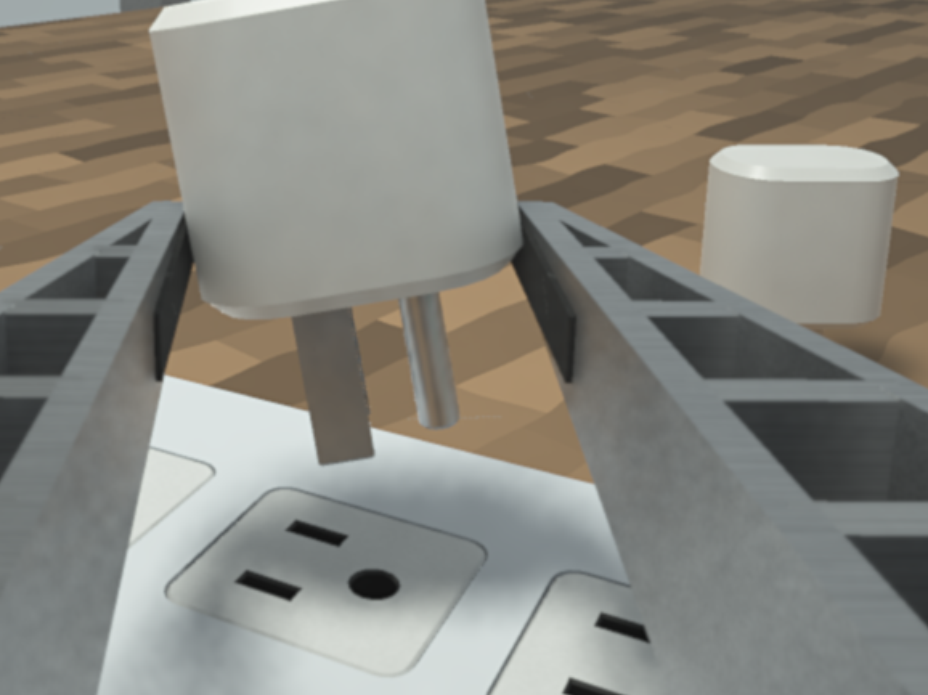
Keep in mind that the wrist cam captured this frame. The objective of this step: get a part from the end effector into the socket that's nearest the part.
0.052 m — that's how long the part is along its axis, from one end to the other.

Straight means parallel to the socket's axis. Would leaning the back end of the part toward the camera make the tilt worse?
No
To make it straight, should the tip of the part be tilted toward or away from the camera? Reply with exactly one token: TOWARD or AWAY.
AWAY
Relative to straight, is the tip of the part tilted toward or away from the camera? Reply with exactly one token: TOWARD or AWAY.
TOWARD
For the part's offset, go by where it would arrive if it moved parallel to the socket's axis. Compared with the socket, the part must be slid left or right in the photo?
Left
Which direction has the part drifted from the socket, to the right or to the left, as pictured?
It has drifted to the right.
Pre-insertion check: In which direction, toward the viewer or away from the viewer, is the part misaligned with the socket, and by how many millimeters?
Toward the viewer, 3.0 mm
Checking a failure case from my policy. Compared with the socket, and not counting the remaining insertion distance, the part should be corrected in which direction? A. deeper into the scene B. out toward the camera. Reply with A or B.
A
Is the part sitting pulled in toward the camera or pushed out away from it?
Pulled in toward the camera, 3.0 mm.
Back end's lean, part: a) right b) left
b
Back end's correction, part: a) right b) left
a
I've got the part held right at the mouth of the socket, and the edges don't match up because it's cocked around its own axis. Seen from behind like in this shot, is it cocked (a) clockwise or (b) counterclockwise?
b
